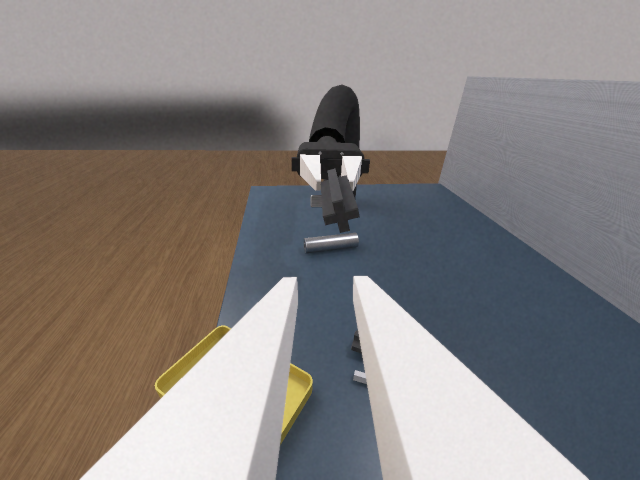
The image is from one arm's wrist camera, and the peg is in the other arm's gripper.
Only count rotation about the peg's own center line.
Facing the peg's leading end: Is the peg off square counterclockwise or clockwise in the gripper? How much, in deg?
16° counterclockwise
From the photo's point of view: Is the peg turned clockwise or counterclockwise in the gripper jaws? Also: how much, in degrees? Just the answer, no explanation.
16° counterclockwise
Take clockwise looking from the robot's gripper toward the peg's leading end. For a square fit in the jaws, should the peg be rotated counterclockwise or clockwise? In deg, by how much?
16° counterclockwise
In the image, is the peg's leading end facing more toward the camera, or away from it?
Toward
